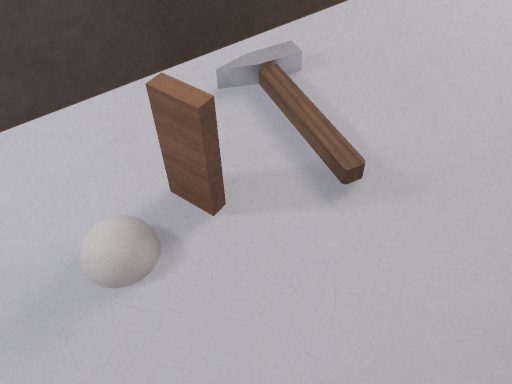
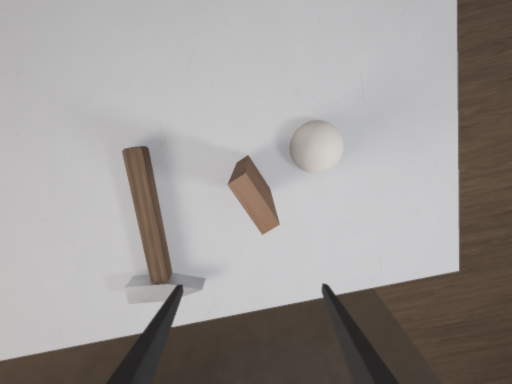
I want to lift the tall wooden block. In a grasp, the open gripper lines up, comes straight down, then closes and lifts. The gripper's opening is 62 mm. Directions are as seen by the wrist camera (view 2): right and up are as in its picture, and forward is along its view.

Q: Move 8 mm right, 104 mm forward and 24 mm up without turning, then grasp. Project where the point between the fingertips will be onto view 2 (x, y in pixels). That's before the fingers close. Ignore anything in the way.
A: (264, 213)

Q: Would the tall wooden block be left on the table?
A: No.
